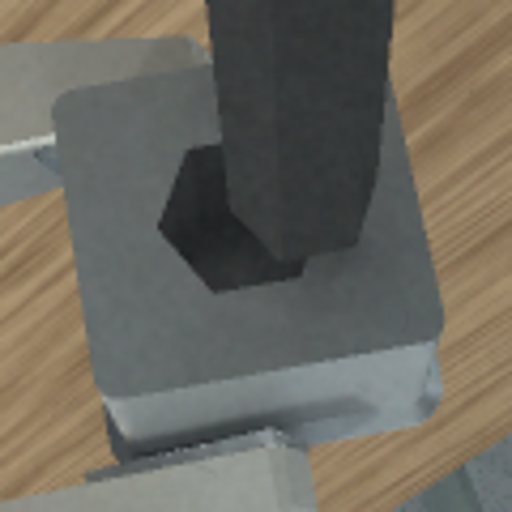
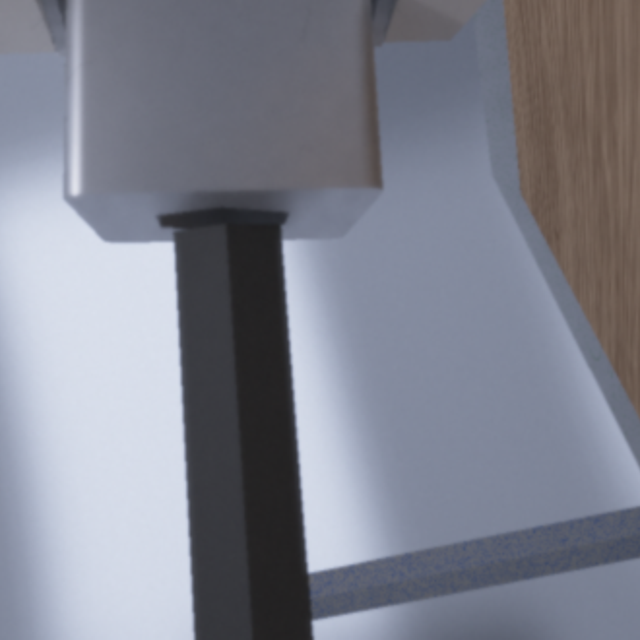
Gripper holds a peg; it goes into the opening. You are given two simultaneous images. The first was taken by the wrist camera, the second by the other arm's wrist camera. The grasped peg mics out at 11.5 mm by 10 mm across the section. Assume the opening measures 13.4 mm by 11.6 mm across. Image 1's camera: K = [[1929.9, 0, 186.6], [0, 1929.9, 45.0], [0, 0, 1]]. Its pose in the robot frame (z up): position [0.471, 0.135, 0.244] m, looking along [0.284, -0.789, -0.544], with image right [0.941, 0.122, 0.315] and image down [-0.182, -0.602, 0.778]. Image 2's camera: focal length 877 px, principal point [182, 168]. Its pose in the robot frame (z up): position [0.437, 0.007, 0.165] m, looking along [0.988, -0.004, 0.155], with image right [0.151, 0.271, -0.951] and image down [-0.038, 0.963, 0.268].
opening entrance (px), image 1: [243, 212]
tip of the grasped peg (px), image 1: [303, 193]
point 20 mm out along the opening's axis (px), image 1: [233, 130]
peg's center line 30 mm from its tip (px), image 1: [302, 37]
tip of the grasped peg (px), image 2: [228, 232]
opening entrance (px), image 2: [222, 220]
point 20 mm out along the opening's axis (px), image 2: [228, 452]
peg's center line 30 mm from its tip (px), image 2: [250, 570]
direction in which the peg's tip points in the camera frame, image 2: [-0.05, -0.97, 0.22]
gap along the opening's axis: 0.4 mm
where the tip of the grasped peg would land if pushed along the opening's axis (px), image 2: [227, 228]
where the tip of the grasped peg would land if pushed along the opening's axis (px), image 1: [303, 194]
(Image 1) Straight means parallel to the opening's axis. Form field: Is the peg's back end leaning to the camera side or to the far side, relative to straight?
The back end leans 2° to the far side.
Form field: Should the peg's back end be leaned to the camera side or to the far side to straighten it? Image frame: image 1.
The back end should be leaned 2° to the camera side.
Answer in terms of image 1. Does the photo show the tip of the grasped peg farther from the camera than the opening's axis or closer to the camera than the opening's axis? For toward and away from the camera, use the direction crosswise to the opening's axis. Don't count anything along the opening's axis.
farther
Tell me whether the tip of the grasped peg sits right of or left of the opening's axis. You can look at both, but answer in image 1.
right
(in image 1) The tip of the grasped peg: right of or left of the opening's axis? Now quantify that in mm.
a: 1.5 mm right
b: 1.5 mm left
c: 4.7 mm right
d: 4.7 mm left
c
